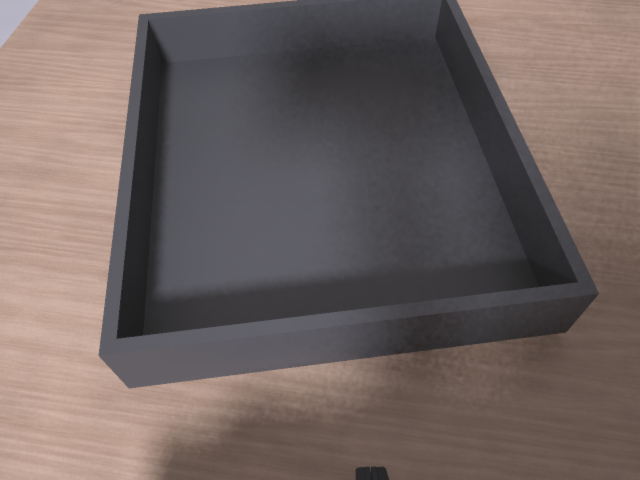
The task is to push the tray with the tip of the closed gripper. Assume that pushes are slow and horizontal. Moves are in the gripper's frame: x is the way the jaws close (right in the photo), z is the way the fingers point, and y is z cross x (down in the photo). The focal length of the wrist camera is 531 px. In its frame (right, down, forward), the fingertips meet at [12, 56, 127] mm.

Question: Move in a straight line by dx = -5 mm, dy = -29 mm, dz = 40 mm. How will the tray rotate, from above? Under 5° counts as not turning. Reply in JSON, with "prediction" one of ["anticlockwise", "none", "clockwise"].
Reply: {"prediction": "none"}
